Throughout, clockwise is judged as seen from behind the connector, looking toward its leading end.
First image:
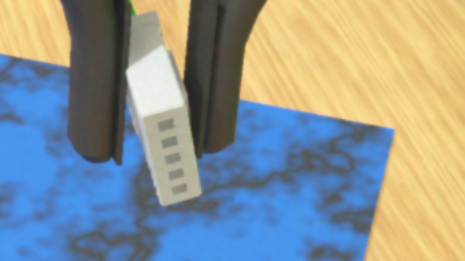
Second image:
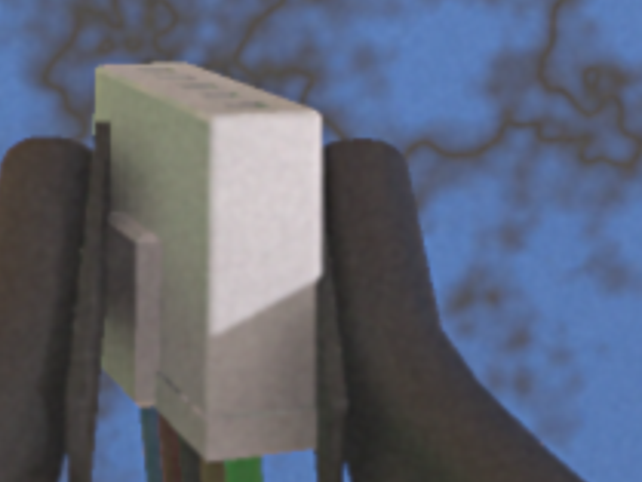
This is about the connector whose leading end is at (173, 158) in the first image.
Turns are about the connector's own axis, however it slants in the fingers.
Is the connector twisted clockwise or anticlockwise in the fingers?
Clockwise
